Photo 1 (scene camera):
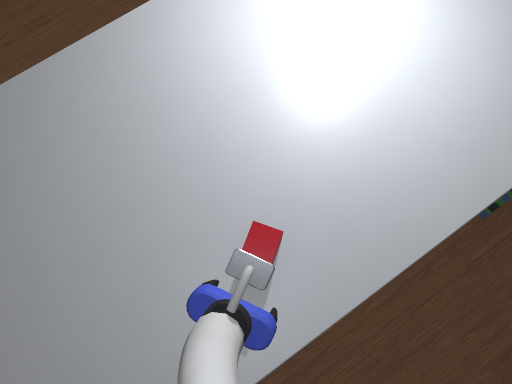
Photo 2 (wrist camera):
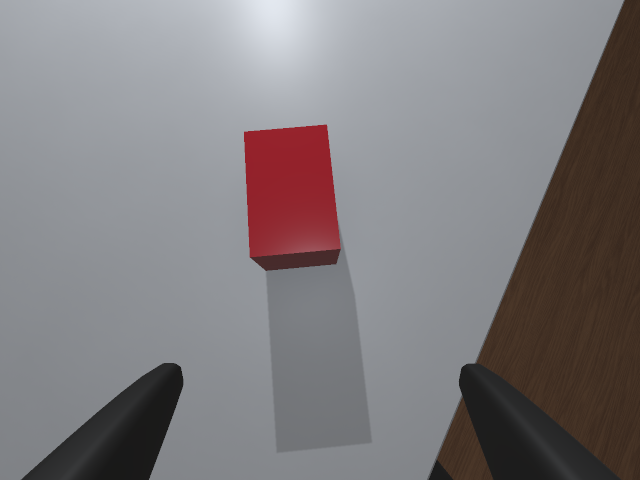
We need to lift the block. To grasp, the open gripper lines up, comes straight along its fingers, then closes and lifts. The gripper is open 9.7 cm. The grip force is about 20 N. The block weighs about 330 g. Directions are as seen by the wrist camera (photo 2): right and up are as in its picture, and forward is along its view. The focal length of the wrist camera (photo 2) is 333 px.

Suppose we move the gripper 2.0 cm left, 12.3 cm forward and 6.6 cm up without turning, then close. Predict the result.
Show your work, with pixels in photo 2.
Open fingertips: (225, 213) and (360, 213)
Their height above the table: 5.4 cm
Way in: clear.
The fingers overlap it by 1.8 cm from their tips.
Width at the pads: 6.1 cm
Once gripped, the pads press on it about 5° from head-on.
Weight: about 330 g
Center of mass: (294, 203)
The pads can hold that.
Answer: It's held firmly, and lifts cleanly.
